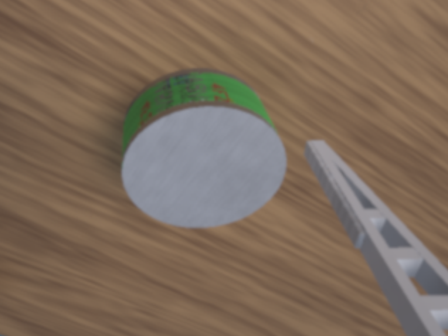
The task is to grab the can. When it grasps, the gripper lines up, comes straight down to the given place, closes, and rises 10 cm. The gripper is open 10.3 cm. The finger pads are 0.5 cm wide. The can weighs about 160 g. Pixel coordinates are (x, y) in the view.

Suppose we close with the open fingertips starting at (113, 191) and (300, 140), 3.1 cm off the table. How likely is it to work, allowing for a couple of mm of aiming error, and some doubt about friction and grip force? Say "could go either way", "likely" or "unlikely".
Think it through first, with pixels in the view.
Way in: clear.
The fingers overlap it by 0.4 cm from their tips.
Width at the pads: 8.4 cm
Once gripped, the pads press on it head-on.
Weight: about 160 g
Center of mass: (198, 149), 0.1 cm horizontally from the middle of where it's gripped
The pads can hold that.
Answer: likely
